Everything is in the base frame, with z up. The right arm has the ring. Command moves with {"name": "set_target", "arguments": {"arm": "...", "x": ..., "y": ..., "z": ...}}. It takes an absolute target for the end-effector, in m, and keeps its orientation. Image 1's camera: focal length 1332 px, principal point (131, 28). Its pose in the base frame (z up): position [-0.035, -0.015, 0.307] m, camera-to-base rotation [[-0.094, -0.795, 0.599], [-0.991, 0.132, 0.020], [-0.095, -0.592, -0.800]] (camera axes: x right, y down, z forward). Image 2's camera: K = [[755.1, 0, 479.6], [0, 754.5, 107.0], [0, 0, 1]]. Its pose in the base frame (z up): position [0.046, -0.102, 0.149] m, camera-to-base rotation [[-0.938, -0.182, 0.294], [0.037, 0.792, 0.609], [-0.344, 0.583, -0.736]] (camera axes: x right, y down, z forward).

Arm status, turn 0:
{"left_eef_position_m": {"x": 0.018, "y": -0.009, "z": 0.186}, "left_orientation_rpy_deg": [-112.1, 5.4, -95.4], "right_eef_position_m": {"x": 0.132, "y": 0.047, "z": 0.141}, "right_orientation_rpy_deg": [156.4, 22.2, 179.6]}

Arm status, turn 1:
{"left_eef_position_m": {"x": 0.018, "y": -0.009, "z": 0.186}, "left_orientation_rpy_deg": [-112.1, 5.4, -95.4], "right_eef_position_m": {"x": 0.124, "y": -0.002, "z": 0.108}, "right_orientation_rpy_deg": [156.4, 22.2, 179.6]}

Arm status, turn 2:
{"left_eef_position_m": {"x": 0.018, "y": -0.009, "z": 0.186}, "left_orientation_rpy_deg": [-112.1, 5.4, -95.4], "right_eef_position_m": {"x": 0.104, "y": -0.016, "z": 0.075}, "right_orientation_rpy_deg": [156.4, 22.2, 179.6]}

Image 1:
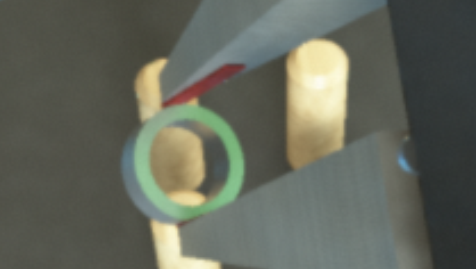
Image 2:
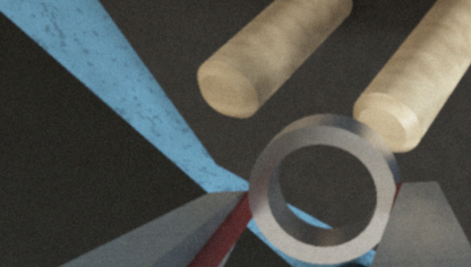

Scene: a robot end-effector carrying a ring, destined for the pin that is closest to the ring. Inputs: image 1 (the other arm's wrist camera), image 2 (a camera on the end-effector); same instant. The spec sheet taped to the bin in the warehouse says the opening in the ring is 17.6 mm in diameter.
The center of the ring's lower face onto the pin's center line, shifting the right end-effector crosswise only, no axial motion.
{"name": "set_target", "arguments": {"arm": "right", "x": 0.101, "y": -0.016, "z": 0.075}}

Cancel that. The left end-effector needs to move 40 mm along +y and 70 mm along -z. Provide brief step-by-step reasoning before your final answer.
Now at {"x": 0.018, "y": -0.009, "z": 0.186}
Move by {"x": 0.000, "y": 0.040, "z": -0.070}
x: 0.018 + 0.000 = 0.018
y: -0.009 + 0.040 = 0.031
z: 0.186 - 0.070 = 0.116
Answer: {"name": "set_target", "arguments": {"arm": "left", "x": 0.018, "y": 0.031, "z": 0.116}}

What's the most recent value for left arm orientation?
[-112.1, 5.4, -95.4]

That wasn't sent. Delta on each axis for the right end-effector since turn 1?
{"x": -0.020, "y": -0.014, "z": -0.033}
